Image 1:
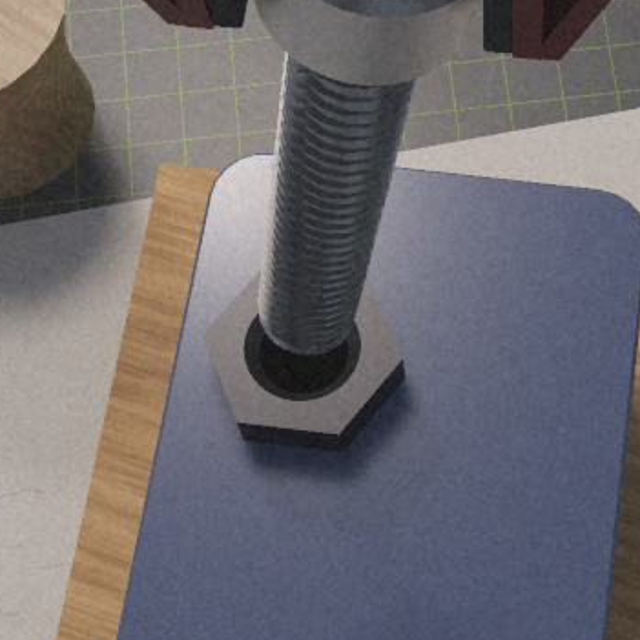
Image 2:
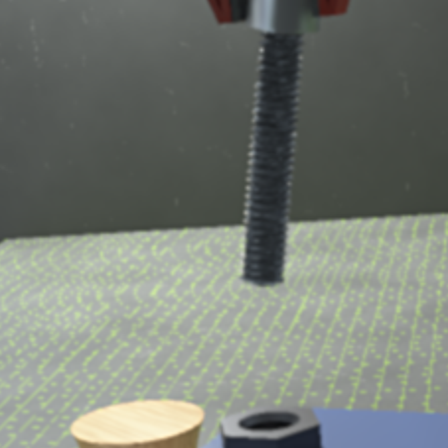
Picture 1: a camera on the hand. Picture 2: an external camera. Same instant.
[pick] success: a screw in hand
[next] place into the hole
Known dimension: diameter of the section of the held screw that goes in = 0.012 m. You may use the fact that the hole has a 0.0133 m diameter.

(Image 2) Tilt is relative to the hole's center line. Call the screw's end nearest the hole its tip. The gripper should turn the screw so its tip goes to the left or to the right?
So the tip goes to the right.
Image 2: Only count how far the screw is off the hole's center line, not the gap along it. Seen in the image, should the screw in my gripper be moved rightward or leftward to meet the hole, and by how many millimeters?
Leftward, 1.4 mm
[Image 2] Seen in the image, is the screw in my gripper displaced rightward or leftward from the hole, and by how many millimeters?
Rightward, 1.4 mm
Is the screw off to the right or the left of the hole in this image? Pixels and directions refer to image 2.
The right
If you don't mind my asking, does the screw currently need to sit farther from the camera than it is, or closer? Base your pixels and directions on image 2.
farther
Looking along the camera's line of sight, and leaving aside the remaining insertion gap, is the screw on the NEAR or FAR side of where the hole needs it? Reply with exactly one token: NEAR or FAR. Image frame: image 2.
NEAR
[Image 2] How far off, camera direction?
15.0 mm too close to the camera.
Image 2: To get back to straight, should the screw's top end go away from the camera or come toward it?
Away
